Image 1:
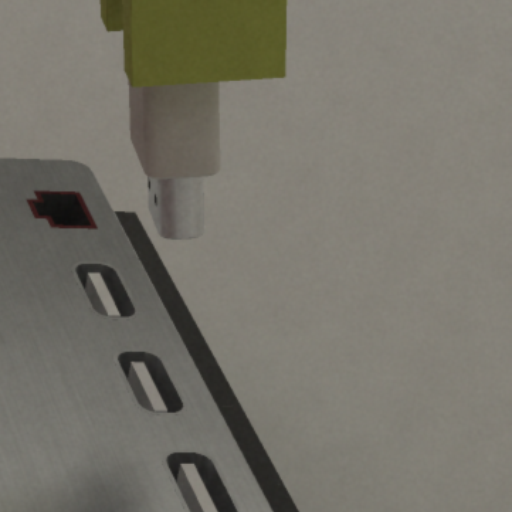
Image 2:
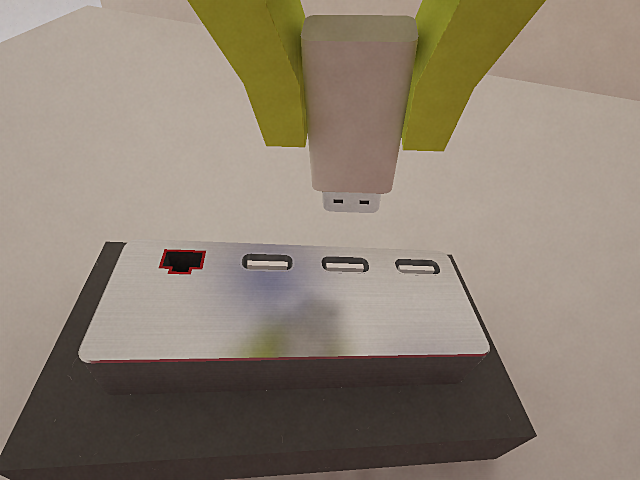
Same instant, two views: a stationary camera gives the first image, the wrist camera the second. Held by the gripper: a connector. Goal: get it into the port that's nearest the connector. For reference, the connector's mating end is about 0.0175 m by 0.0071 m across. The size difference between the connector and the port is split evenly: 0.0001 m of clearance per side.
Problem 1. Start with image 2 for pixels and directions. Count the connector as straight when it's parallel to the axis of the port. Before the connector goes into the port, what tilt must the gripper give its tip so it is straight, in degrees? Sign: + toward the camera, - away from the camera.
+12°
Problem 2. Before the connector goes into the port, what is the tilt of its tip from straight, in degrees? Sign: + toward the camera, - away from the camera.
-12°
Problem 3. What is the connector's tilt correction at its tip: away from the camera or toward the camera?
The tip needs 12° toward the camera.
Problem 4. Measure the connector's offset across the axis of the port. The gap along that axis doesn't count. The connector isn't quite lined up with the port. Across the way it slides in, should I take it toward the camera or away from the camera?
away
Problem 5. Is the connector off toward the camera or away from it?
toward
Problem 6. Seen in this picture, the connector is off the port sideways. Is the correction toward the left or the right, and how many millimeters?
Toward the right, 3.4 mm
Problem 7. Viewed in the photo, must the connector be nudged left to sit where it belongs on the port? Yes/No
No
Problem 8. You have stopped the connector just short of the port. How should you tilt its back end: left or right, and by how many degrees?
Right, 8°
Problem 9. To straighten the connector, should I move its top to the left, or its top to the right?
Top to the right
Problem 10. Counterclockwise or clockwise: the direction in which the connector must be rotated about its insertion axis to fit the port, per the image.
counterclockwise
